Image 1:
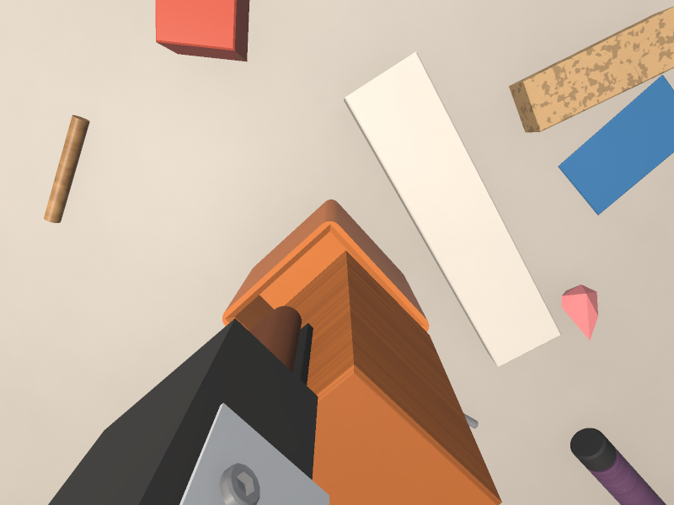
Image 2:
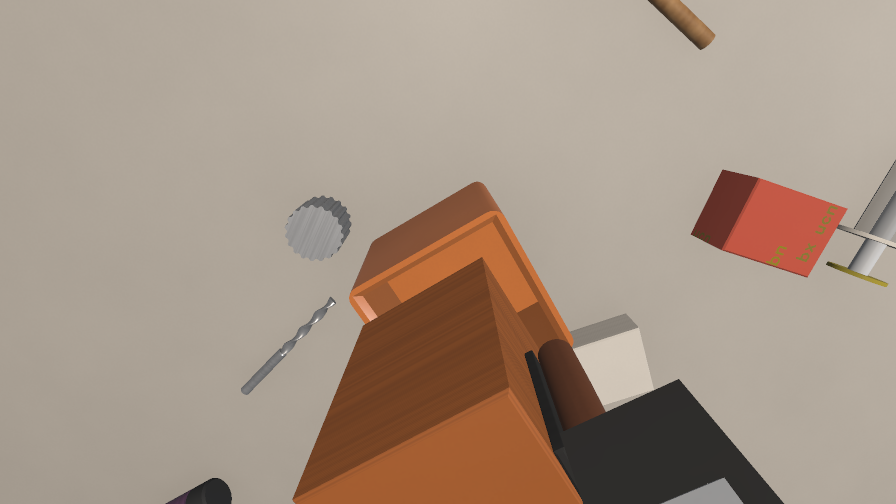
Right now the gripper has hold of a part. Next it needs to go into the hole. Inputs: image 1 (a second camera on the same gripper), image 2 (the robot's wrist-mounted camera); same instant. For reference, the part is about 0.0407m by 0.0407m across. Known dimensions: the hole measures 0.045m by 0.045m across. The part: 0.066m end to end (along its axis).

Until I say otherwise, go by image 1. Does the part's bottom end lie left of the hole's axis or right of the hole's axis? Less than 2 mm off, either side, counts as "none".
Right
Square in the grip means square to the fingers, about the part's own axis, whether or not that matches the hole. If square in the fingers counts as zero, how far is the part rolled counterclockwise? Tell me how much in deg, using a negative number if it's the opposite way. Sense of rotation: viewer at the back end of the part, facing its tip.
2
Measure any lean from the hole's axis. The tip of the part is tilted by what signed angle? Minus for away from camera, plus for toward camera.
+2°
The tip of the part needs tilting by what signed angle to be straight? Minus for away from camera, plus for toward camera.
-2°
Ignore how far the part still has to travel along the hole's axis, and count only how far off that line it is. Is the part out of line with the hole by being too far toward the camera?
No
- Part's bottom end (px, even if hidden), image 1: (343, 331)
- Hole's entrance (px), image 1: (326, 322)
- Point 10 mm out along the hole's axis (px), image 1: (325, 336)
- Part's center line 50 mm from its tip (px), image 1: (346, 441)
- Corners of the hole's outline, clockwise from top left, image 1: (233, 319), (329, 232), (418, 326), (322, 403)
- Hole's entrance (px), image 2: (464, 321)
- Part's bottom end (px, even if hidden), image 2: (457, 344)
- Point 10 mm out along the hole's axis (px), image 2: (466, 336)
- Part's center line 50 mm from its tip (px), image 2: (461, 466)
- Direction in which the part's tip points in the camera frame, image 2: [0.00, -0.30, 0.95]
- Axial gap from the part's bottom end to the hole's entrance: 4.6 mm
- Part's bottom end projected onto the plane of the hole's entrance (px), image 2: (456, 337)
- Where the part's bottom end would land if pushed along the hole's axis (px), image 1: (342, 325)
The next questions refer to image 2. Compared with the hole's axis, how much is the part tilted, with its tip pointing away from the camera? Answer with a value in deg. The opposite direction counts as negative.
1
